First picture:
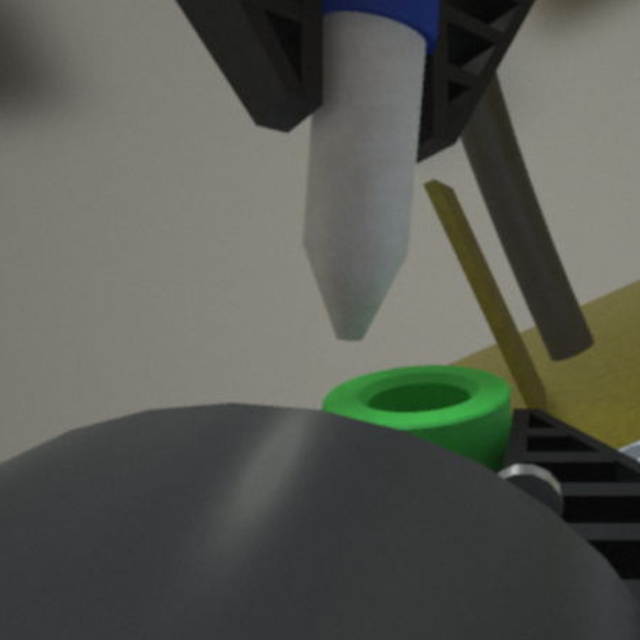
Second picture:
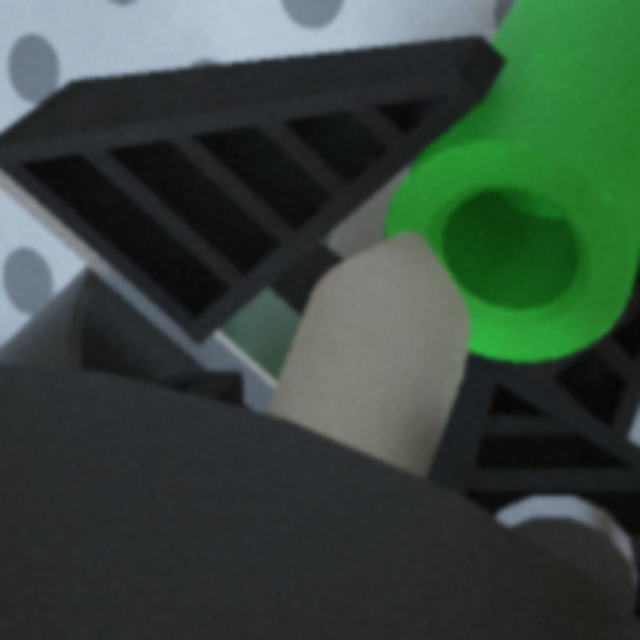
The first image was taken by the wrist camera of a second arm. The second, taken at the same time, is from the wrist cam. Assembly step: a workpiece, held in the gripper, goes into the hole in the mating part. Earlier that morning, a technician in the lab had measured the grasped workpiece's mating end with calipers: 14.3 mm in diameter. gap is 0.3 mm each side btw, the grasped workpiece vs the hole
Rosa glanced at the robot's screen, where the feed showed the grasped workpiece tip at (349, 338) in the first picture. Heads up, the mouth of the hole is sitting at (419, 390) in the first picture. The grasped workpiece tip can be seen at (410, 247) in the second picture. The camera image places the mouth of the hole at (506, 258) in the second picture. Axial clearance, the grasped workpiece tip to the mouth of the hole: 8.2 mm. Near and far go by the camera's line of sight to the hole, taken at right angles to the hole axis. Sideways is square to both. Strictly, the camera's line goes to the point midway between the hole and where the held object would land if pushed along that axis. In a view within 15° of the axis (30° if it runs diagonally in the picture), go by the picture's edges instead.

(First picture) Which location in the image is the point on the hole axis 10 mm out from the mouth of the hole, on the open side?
(417, 324)

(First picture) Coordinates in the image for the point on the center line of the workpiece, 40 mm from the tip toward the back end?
(371, 53)

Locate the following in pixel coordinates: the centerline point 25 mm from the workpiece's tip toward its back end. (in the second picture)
(364, 410)

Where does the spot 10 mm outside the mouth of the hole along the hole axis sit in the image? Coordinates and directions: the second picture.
(484, 312)

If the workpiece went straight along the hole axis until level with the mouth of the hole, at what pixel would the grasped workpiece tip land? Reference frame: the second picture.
(433, 206)

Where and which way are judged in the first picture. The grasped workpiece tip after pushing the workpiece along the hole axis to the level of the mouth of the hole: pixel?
(352, 394)

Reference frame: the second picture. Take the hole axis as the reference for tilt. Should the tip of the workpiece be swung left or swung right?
It should be swung right.

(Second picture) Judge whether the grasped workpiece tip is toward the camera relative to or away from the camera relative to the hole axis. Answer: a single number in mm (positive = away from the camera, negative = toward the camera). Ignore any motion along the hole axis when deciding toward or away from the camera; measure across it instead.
-1.9

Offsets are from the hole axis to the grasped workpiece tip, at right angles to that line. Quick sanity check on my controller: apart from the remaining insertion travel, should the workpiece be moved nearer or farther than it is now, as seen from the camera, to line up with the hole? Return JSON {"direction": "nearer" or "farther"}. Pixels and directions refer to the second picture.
{"direction": "farther"}

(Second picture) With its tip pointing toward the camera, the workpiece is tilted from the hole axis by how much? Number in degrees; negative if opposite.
-4
